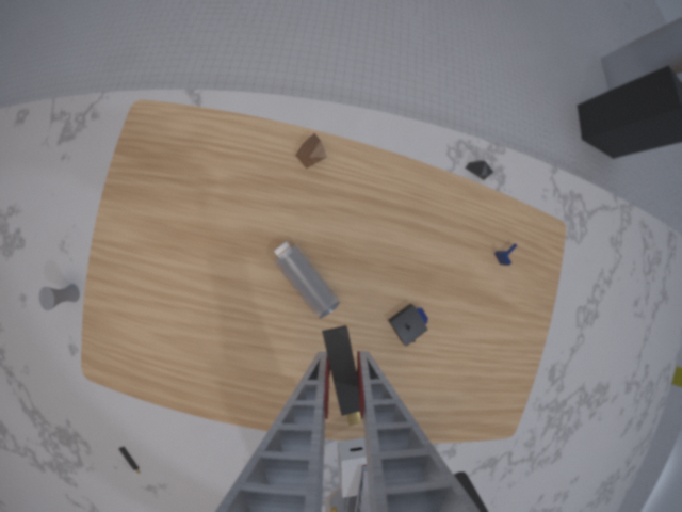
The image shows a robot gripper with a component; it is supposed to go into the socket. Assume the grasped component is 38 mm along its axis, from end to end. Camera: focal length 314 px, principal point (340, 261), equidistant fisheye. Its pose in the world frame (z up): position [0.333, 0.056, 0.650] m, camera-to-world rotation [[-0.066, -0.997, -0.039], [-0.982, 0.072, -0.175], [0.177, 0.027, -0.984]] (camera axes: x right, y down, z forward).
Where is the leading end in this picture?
(355, 423)
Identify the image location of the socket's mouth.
(356, 449)
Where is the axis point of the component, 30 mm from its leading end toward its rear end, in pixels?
(339, 351)
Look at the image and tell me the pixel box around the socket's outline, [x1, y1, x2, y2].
[349, 447, 362, 451]
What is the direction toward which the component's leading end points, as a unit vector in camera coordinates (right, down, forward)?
[0.19, 0.98, 0.05]
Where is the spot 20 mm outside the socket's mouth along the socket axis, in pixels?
(356, 420)
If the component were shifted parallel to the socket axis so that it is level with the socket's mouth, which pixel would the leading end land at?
(354, 465)
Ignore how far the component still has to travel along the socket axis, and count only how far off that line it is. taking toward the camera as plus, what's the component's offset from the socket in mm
+9.2 mm
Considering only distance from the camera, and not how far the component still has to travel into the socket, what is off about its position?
It is too close to the camera
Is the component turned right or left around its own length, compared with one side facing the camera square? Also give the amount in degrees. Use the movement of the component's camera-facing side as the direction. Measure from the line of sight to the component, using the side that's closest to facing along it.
Hard to tell from this view: somewhere between 1° left and 28° right. A closer look or another angle would help.
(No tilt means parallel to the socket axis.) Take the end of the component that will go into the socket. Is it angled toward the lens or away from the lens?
Toward the lens
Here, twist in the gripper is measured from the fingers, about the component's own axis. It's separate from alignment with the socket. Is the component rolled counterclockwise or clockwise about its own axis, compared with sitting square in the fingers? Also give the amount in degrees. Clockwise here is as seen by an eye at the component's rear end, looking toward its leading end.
Can't tell exactly from this view: probably between 16° clockwise and 13° counterclockwise. A closer look or another angle would help.
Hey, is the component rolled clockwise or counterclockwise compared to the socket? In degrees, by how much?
Unclear from this view: probably between 6° clockwise and 23° counterclockwise. I'd look again from closer, or from another side.
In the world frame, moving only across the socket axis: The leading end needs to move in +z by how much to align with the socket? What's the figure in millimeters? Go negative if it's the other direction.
-8.5
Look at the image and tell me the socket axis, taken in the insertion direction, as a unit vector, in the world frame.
[-0.96, 0.00, -0.26]
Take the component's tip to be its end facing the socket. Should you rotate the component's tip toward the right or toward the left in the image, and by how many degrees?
Toward the left, 11°
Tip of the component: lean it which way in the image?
Left
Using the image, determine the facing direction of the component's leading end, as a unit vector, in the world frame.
[-0.99, -0.13, 0.01]
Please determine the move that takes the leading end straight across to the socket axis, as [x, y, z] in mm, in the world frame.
[2.3, -2.9, -8.5]
